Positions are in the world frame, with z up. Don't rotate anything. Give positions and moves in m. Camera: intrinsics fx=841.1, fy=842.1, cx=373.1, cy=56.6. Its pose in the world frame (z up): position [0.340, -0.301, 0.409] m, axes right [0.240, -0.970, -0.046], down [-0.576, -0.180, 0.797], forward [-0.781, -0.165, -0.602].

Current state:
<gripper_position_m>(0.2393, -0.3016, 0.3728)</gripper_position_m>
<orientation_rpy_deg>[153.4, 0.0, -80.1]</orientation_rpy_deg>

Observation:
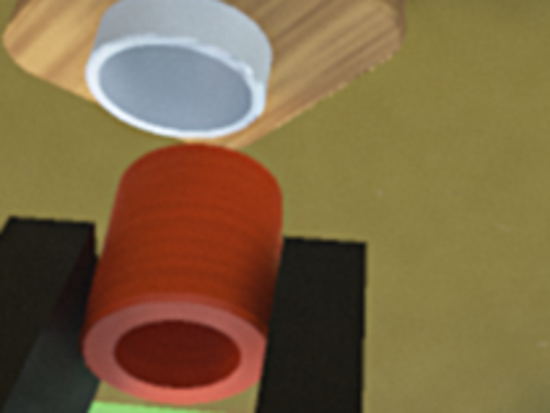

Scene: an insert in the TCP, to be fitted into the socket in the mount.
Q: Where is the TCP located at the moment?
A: (0.2393, -0.3016, 0.3728)
